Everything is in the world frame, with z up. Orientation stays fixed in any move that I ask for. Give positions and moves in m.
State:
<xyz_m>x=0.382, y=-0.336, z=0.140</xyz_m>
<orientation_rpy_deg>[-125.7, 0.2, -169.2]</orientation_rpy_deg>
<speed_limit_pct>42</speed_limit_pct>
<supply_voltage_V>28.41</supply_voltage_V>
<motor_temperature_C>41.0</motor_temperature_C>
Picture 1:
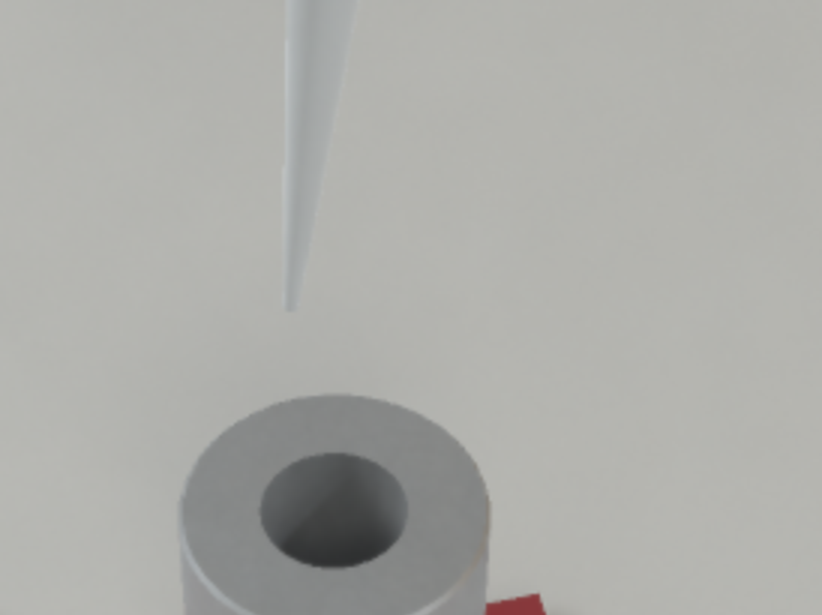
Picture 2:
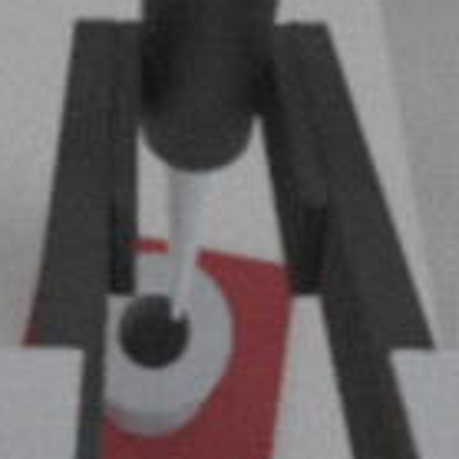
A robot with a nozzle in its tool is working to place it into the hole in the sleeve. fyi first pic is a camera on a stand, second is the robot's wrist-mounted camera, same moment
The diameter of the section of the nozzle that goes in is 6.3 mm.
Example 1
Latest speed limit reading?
42%
